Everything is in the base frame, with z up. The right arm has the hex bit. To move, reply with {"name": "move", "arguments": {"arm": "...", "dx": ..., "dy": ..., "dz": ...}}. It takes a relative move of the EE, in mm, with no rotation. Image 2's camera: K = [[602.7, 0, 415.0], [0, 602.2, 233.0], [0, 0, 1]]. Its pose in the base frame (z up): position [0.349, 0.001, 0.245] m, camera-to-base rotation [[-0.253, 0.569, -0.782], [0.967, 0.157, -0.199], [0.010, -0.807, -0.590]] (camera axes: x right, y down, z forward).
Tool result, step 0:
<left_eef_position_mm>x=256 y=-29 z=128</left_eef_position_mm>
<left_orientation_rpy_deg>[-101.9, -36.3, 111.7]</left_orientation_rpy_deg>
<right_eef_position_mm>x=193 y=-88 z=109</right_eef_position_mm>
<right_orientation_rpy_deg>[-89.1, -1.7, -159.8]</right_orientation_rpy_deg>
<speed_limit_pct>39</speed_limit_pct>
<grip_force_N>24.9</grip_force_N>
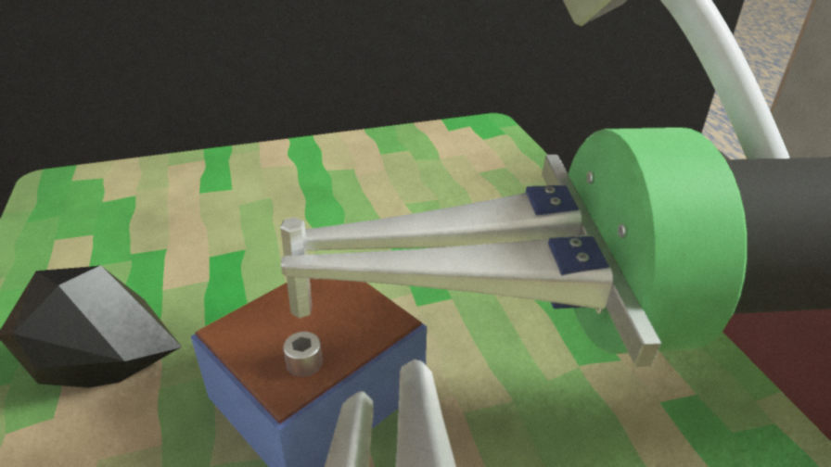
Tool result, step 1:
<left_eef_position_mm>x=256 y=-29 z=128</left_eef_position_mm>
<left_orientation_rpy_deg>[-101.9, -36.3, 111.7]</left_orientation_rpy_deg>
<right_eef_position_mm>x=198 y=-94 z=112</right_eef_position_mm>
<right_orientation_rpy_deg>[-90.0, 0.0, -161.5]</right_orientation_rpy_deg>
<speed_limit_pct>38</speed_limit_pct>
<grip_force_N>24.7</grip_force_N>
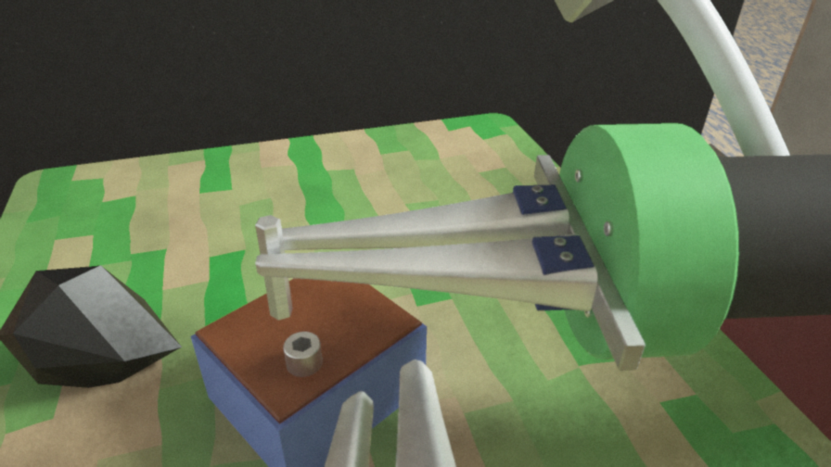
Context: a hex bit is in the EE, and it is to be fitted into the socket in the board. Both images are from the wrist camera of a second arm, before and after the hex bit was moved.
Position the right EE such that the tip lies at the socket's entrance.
{"name": "move", "arguments": {"arm": "right", "dx": -7, "dy": 3, "dz": -23}}
